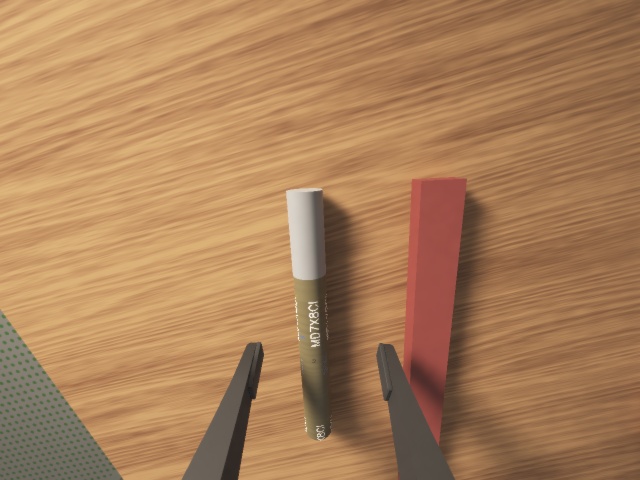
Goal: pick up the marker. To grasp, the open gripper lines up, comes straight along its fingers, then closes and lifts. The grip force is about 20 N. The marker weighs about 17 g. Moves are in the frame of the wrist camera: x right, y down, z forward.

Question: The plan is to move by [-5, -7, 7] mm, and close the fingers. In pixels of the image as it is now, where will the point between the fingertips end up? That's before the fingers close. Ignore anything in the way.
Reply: [309, 328]

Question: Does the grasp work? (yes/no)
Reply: yes

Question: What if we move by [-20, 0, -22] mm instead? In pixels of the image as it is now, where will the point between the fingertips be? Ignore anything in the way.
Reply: [269, 371]
